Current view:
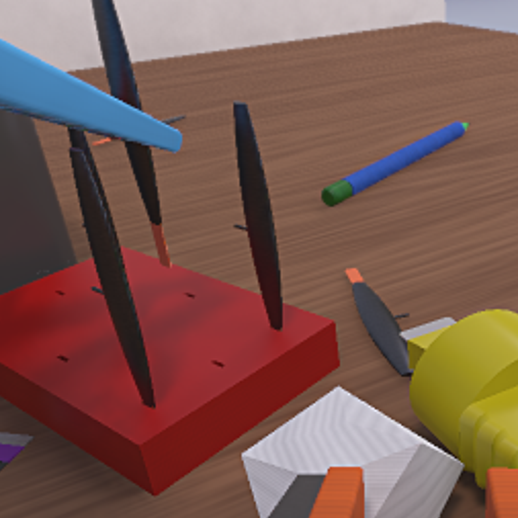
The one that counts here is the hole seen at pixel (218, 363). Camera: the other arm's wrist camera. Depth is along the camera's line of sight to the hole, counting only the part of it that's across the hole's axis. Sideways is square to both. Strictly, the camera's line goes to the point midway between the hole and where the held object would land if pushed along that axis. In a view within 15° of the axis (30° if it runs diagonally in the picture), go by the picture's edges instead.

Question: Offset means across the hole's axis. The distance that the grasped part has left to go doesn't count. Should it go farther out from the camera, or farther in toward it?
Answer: Farther in toward the camera, 19.0 mm.
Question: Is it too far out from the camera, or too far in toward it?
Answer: Too far out from the camera, 19.0 mm.
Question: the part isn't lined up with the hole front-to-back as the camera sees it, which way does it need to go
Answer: forward, toward the camera
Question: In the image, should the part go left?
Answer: No
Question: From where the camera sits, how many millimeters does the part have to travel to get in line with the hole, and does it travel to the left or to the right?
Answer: 6.9 mm, to the right
